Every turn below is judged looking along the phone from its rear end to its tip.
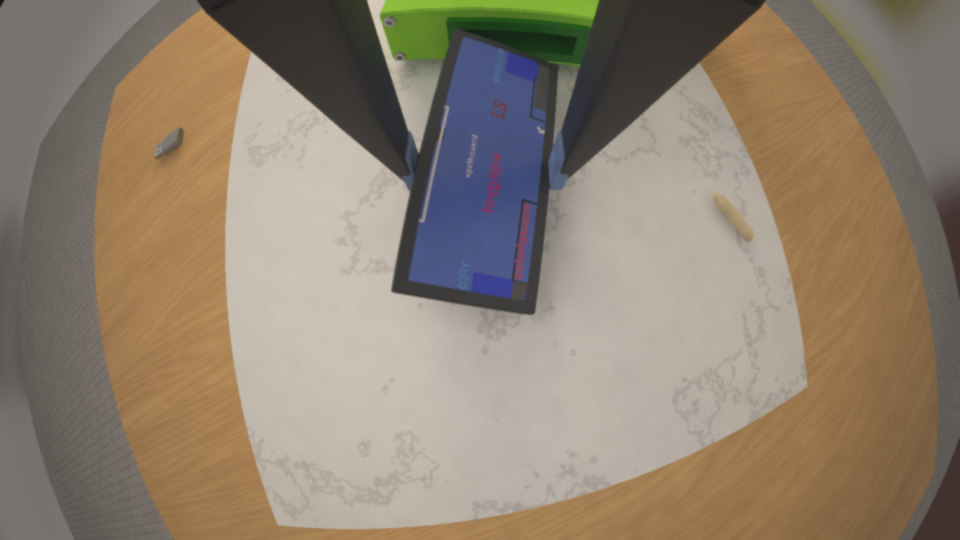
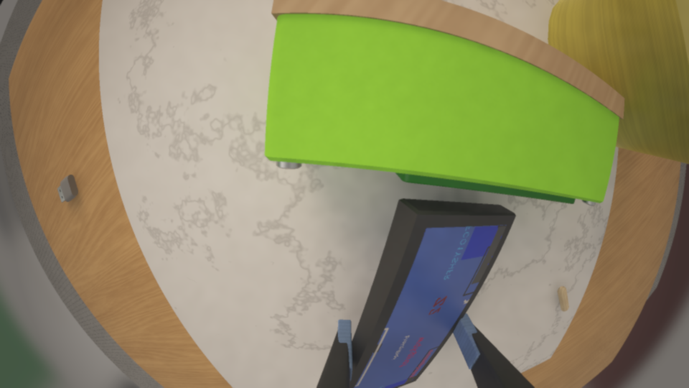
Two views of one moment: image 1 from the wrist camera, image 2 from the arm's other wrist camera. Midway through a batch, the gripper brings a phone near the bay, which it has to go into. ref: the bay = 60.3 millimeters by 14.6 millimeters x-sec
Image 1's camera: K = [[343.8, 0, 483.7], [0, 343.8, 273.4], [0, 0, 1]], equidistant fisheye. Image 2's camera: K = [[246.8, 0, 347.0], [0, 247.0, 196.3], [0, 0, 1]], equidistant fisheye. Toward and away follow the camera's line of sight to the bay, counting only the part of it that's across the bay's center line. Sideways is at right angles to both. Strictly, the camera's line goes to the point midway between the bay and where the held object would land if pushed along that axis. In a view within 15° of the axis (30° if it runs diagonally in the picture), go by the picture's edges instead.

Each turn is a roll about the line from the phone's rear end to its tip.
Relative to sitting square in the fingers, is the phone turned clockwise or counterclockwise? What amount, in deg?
Clockwise, 20°
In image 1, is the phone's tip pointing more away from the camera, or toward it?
Away
